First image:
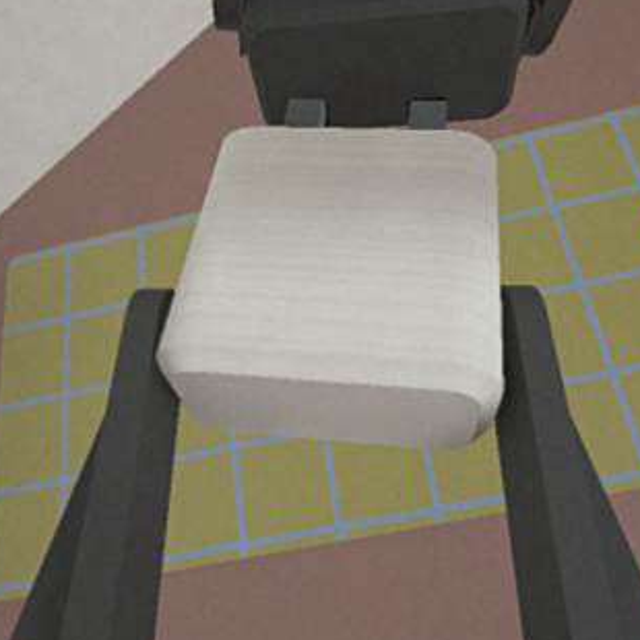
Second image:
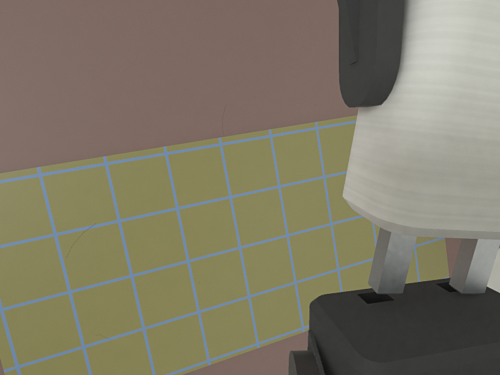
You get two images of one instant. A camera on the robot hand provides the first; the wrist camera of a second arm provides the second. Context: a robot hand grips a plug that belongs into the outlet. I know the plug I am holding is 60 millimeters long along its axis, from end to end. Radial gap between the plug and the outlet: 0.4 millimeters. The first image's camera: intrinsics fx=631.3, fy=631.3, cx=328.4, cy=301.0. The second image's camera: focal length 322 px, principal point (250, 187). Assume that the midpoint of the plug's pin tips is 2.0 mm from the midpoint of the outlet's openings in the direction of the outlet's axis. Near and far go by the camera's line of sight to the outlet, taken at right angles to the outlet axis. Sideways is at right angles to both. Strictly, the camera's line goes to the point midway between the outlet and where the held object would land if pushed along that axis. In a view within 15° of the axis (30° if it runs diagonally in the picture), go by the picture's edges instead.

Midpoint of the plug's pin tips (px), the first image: (367, 107)
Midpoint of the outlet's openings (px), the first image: (368, 112)
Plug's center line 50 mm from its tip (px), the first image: (334, 344)
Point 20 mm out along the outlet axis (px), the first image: (372, 197)
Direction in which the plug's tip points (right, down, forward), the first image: [0.13, -0.83, 0.55]
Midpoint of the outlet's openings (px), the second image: (416, 291)
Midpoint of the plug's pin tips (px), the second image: (426, 290)
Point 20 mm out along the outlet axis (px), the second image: (421, 212)
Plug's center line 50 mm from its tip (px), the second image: (486, 65)
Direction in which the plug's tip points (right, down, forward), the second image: [-0.11, 0.97, 0.23]
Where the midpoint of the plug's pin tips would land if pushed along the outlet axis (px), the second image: (425, 298)
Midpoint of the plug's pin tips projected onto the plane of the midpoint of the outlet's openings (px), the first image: (367, 99)
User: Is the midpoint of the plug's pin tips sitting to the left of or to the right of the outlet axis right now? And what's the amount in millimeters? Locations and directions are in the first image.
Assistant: 0 mm
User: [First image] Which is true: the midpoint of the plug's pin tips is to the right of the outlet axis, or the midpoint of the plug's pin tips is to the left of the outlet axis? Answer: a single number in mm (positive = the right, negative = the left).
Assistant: 0
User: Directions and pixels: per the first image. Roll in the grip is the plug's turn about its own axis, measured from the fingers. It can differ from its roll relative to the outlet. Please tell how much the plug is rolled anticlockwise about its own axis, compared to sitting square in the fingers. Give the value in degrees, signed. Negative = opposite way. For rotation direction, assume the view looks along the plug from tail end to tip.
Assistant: 5
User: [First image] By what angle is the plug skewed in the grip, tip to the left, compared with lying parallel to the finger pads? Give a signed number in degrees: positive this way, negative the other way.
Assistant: -7
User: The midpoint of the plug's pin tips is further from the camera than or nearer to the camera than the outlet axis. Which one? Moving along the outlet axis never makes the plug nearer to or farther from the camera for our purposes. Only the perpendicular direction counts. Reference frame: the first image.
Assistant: Nearer
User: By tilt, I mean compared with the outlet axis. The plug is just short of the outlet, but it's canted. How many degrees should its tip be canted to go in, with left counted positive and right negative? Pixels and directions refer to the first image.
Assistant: +7°
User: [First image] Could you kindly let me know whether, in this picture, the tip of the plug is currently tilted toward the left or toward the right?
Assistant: The tip is tilted toward the right.
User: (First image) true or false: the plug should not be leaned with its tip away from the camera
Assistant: true
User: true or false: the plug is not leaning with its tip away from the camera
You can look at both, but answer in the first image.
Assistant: false
